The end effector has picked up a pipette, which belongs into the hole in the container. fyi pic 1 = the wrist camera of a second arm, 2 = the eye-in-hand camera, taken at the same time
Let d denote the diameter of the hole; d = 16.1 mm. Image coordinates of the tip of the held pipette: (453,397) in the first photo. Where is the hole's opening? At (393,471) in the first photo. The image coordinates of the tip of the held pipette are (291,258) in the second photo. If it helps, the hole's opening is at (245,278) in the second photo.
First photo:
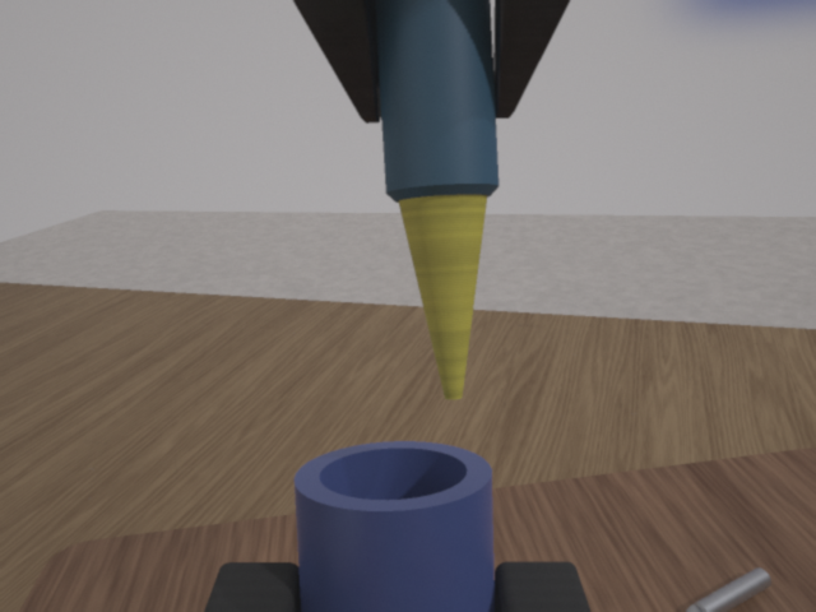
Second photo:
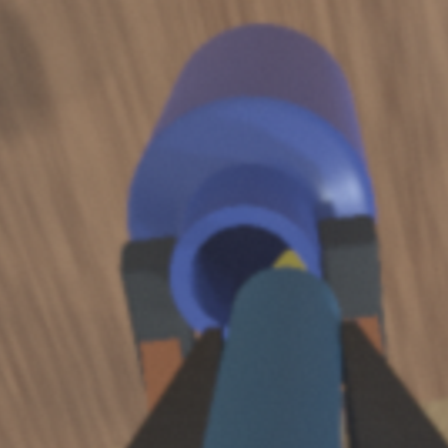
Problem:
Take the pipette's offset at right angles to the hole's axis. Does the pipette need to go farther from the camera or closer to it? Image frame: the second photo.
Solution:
Farther from the camera, by 5.7 mm.
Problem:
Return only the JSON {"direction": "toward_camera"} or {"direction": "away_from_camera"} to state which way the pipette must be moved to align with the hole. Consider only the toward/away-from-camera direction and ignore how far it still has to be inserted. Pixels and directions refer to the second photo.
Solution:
{"direction": "away_from_camera"}
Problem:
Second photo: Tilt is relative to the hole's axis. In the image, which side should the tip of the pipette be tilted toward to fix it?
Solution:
Left
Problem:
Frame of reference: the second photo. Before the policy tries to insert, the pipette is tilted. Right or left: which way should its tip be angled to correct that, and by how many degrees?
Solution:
Left, 2 degrees
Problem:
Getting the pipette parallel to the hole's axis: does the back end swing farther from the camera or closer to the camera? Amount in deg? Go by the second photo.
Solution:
1 degree farther
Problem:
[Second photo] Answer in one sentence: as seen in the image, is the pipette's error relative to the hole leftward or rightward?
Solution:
Its error is rightward.
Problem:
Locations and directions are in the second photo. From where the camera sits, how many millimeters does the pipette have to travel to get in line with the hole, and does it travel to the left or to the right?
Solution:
6.2 mm, to the left
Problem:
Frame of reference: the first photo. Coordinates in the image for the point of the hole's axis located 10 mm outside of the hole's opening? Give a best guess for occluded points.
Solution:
(389,381)
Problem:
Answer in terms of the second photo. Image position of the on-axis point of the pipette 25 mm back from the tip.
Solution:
(285,321)
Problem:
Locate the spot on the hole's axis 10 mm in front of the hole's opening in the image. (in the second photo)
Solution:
(242,303)
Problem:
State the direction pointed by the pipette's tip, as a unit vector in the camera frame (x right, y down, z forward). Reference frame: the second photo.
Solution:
[0.02, -0.32, 0.95]
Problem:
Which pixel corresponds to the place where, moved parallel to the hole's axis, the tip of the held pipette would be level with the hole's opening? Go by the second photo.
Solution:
(291,242)
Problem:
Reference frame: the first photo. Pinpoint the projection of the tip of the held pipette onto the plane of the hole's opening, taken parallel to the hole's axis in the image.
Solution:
(455,455)
